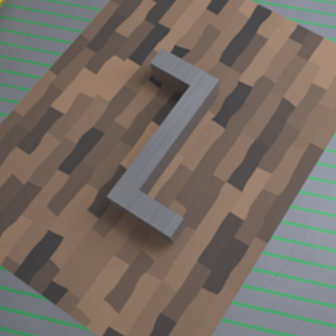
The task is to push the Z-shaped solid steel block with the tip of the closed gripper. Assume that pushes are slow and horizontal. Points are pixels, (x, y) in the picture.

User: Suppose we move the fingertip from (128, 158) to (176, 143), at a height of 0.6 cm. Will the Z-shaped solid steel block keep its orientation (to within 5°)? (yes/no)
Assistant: no
